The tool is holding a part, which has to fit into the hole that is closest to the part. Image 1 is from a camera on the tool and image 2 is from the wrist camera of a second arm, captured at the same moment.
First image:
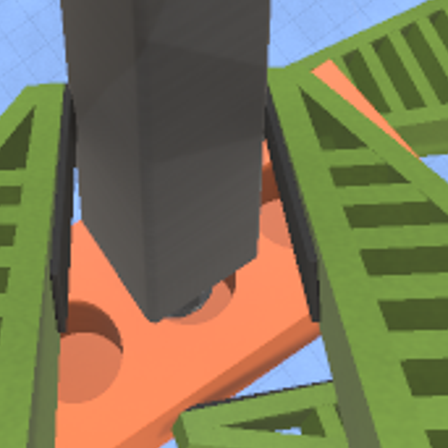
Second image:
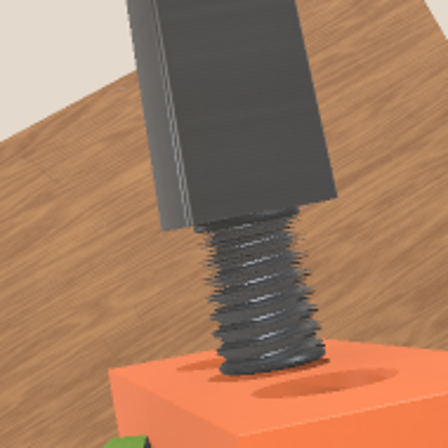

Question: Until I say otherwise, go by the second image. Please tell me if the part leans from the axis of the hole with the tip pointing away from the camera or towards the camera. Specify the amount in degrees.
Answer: 2 deg away
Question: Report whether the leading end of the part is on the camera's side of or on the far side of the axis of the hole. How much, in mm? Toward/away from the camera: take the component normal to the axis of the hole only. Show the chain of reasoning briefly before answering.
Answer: The second image: tip at (273, 364), hole at (268, 370)
The first image: tip at (169, 275), hole at (186, 274)
Let g be the gap along the axis, d the offset away from the second image's camera, and s the offset to the right in the second image
s ≈ 0.7 mm
In the second image it looks 0.7 mm out along the axis: 0.99 g + 0.11 d = 0.7
In the first image it looks -3.0 mm across the axis (right is positive): -0.96 d - 0.28 s = -3.0
Solving: g = 0.4 mm, d = 2.9 mm
Final answer: 2.9 mm to the far side
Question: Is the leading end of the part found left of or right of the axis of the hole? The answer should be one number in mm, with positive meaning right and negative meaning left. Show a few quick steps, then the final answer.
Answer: Tip at (273, 364), hole at (268, 370)
Gap along the axis ≈ 0.4 mm
Pushed straight in, it lands at (273, 366)
Its miss has a component of 5.2 px right
Scale that way ≈ 7.12 px/mm
Offset = 5.2 / 7.12 = 0.7 mm
Final answer: 0.7
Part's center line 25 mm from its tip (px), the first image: (167, 226)
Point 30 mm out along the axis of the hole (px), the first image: (181, 215)
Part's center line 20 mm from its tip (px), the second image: (247, 226)
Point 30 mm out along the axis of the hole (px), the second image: (231, 158)
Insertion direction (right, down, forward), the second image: [0.17, 0.99, -0.01]
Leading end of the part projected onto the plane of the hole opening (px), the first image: (169, 275)
